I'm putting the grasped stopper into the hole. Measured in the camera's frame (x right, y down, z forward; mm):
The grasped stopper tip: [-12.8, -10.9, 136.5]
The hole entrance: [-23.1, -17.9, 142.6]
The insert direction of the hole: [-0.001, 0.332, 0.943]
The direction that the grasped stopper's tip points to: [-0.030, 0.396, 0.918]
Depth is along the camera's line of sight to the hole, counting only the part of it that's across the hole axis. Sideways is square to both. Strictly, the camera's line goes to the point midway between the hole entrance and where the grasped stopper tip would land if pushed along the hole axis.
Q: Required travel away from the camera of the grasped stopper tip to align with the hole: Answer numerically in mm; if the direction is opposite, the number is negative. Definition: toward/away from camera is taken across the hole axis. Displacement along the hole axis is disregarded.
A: 11.1
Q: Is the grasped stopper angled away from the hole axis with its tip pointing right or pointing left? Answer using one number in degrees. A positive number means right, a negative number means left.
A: -3
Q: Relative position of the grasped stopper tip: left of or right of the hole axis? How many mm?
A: right, 7.4 mm
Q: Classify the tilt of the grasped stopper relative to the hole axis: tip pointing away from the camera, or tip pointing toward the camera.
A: toward
